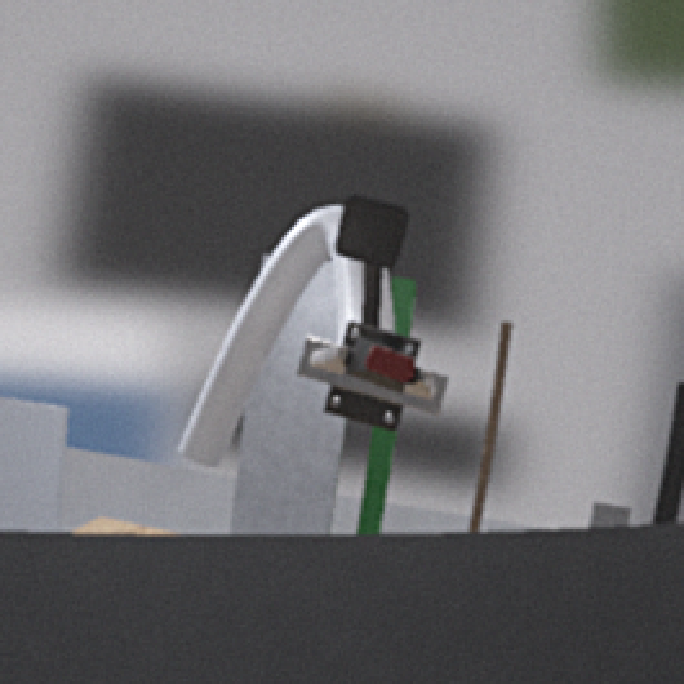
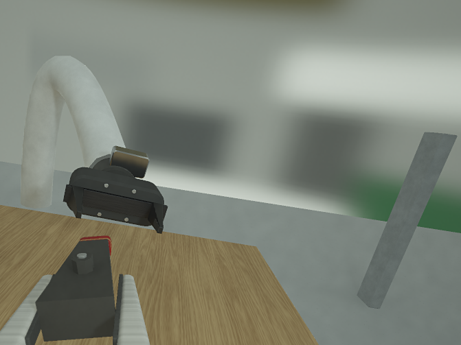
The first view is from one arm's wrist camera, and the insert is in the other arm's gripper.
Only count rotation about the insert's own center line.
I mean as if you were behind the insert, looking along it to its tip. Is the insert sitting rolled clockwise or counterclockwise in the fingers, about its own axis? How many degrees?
Counterclockwise, 4 deg
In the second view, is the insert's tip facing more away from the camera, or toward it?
Away
